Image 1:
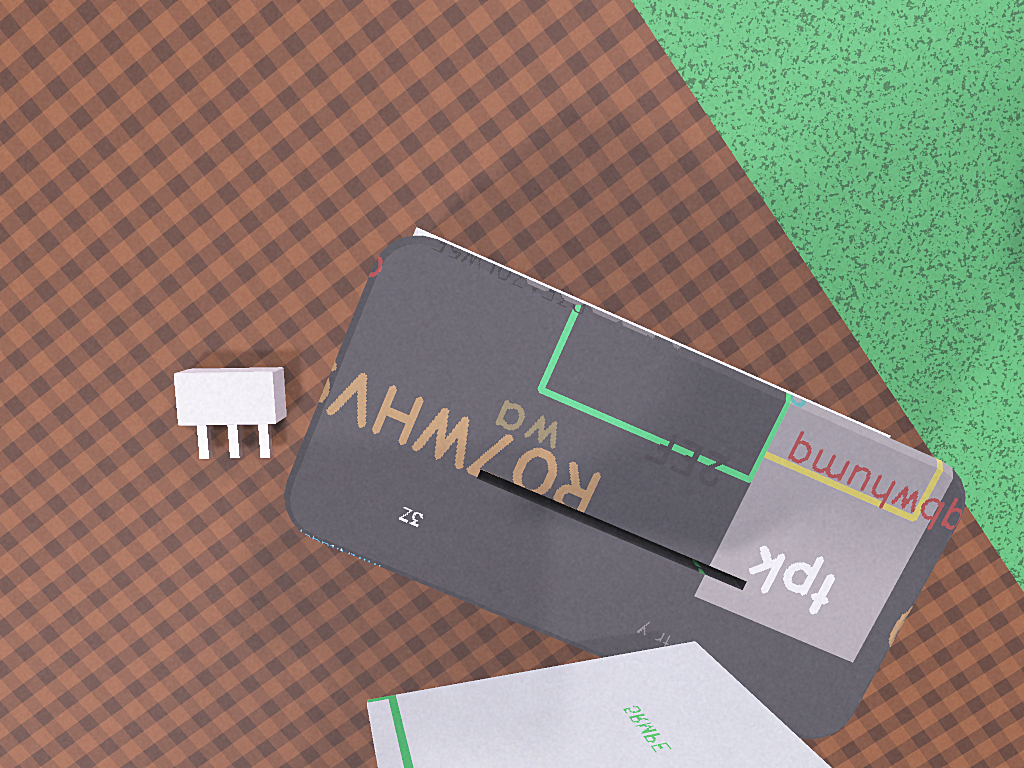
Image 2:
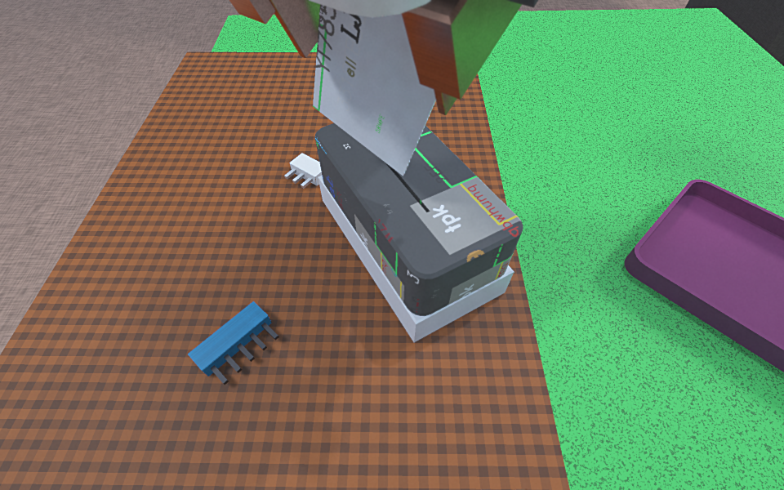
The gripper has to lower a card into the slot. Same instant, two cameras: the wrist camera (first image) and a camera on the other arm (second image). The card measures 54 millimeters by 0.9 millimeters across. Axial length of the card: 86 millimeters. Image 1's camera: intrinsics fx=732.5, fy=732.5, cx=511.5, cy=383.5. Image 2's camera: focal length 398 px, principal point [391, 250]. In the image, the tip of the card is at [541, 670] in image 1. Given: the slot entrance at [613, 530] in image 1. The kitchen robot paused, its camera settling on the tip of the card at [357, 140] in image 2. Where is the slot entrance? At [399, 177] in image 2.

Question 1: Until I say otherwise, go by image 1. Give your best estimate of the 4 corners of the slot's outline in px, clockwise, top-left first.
[482, 470], [745, 580], [740, 589], [478, 479]

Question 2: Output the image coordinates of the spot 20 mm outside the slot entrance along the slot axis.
[629, 573]

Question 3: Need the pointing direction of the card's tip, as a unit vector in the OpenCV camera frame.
[-0.29, -0.15, 0.95]

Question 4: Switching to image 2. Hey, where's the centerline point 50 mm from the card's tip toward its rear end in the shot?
[379, 45]

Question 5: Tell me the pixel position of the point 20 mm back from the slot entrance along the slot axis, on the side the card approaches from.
[400, 146]

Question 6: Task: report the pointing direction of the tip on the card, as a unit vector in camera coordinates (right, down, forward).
[-0.22, 0.42, 0.88]

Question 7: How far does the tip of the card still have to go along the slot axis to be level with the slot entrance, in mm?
25.3 mm

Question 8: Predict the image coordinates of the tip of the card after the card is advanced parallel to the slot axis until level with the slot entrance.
[361, 180]

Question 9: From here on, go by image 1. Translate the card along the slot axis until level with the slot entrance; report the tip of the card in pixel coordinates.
[536, 599]

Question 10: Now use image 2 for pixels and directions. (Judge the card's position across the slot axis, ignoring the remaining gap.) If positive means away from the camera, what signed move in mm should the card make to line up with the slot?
+1.6 mm

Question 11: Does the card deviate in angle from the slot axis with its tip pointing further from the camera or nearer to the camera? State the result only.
Further

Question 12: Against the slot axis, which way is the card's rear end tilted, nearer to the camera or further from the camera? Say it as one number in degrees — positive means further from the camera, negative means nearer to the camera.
-11.2

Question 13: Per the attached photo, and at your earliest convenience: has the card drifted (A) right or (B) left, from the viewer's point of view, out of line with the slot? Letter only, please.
B

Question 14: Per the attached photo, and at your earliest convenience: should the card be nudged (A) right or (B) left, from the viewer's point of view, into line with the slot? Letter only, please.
A

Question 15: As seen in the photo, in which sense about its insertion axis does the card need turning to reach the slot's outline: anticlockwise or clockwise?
clockwise

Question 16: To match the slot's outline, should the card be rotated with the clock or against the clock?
with

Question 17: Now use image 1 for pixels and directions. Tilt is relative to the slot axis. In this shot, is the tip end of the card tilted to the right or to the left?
It's tilted to the left.

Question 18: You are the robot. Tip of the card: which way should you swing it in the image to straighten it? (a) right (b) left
a
